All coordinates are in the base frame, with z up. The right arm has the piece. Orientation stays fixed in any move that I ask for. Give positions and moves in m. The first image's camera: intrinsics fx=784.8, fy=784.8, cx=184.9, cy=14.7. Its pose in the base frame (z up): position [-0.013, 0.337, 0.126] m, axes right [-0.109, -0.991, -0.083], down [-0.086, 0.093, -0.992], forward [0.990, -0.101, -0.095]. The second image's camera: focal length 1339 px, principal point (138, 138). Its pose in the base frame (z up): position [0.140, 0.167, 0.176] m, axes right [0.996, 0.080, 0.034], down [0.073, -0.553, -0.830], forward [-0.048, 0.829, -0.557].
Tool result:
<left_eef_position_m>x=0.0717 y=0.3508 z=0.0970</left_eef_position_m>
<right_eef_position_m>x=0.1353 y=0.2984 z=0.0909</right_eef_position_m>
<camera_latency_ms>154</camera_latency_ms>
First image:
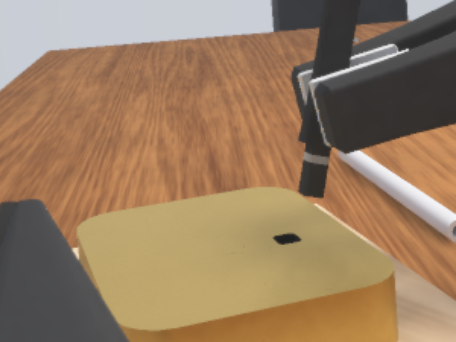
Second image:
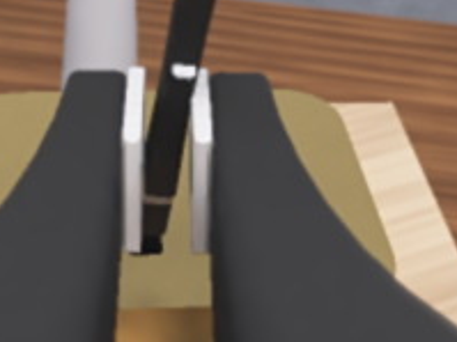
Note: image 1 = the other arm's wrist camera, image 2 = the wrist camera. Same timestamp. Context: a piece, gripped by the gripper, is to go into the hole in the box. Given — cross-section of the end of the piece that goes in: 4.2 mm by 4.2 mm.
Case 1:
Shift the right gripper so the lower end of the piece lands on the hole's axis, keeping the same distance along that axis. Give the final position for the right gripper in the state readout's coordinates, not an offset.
x=0.1345 y=0.3039 z=0.0909

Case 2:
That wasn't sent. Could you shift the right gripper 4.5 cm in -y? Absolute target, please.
x=0.1353 y=0.2534 z=0.0909
